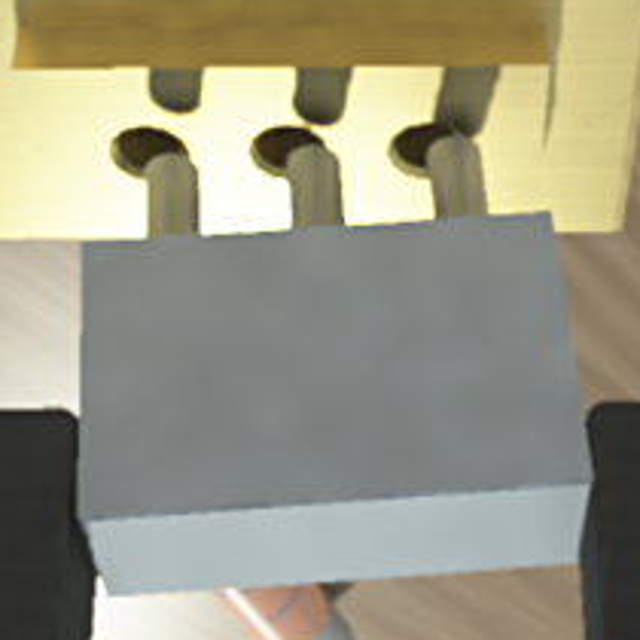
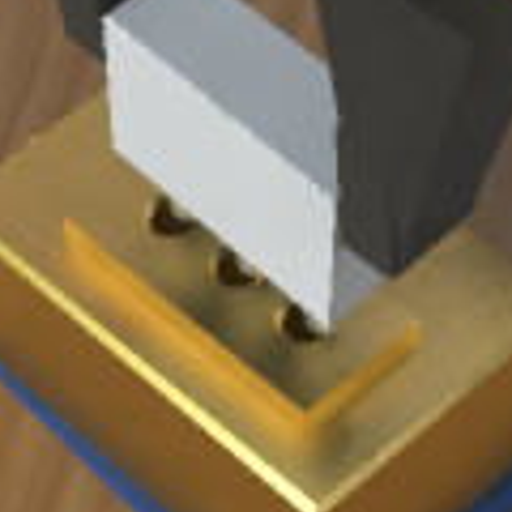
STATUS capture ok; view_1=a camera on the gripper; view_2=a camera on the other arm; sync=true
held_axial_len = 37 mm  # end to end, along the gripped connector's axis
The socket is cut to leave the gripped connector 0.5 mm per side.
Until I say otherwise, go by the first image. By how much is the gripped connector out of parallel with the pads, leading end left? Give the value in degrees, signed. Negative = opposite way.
4
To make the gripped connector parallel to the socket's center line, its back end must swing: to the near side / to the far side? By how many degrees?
Near side, 2 degrees
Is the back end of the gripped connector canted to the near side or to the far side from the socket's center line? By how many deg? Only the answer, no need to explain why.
Far side, 2 degrees
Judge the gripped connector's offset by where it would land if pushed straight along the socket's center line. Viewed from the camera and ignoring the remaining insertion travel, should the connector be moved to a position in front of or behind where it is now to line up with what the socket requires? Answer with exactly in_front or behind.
behind
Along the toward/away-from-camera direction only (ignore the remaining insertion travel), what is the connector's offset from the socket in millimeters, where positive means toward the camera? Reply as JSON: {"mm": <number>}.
{"mm": 1.3}
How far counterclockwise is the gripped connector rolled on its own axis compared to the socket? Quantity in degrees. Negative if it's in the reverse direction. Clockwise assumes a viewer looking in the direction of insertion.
0
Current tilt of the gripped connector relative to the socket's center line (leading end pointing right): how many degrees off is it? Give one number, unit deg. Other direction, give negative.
-4
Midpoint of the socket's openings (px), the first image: (288, 153)
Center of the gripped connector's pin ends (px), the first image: (314, 163)
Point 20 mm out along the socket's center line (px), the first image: (282, 339)
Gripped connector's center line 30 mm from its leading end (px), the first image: (335, 465)
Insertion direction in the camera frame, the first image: [-0.02, -0.86, 0.50]
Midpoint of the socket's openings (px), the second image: (237, 266)
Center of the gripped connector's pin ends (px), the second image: (255, 260)
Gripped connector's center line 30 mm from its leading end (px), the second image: (257, 112)
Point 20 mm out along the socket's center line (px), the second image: (232, 162)
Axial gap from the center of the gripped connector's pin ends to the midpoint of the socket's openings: 2.3 mm
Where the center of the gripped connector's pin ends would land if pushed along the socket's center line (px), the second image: (256, 271)
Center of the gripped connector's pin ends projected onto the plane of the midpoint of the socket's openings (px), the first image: (314, 143)
